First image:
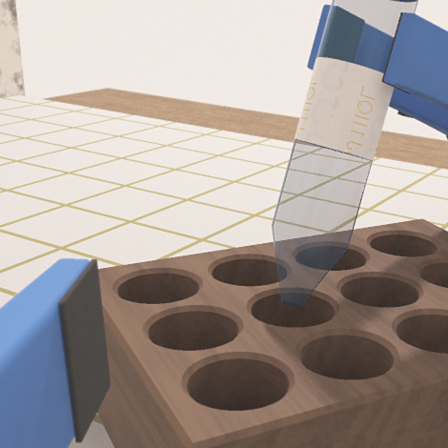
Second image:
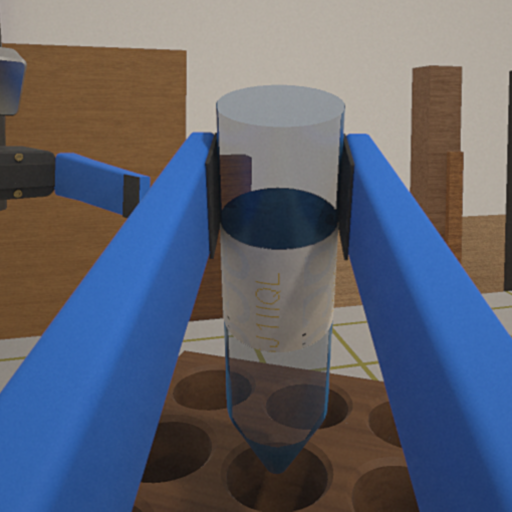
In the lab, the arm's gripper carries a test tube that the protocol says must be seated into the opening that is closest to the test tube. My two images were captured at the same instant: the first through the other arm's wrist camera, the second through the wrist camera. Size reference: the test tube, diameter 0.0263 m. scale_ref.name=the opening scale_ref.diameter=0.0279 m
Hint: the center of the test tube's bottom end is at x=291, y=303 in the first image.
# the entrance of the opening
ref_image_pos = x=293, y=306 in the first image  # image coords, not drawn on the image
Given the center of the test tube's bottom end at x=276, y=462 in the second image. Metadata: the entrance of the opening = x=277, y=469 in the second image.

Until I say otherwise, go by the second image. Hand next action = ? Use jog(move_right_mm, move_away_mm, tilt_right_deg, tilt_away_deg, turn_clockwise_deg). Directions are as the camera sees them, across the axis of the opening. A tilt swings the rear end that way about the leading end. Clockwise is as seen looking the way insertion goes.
jog(0.1, -1.1, 0, 19, 0)
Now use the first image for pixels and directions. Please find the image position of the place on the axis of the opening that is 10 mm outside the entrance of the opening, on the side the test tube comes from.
x=293, y=278
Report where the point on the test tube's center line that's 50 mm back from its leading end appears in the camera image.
x=331, y=157
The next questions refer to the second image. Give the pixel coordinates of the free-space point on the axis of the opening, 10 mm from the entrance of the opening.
x=277, y=433
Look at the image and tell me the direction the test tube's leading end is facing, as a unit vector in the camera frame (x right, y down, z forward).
[-0.01, 0.93, 0.36]
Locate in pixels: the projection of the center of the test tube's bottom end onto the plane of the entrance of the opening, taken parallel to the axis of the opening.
x=276, y=466
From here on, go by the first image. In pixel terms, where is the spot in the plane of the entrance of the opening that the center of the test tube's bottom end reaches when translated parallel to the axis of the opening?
x=291, y=307
